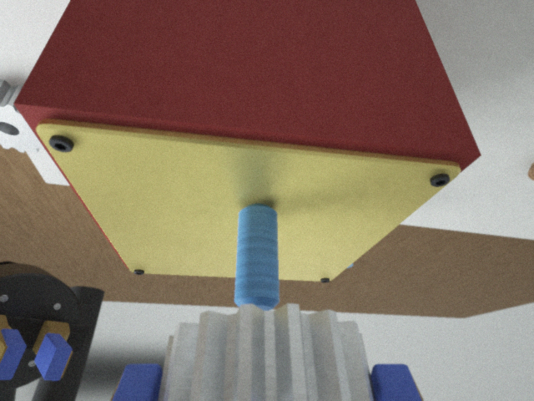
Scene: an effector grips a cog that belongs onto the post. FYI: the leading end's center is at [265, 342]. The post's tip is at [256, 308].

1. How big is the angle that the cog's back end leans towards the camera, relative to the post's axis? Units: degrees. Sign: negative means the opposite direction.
11

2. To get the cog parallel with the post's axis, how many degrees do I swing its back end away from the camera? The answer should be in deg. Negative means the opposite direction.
11

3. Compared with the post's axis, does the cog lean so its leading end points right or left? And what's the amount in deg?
left, 1 degree

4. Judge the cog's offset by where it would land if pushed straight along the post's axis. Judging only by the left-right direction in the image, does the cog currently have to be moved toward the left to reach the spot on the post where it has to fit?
Yes
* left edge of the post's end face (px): [240, 308]
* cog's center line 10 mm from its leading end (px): [266, 381]
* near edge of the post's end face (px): [256, 305]
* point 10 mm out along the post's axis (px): [256, 344]
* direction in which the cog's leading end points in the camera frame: [-0.02, -0.75, 0.66]
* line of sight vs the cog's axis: 73 degrees
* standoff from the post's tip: 0.94 cm
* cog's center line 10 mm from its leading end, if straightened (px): [265, 382]
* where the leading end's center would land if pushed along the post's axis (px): [265, 308]
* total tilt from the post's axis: 12 degrees
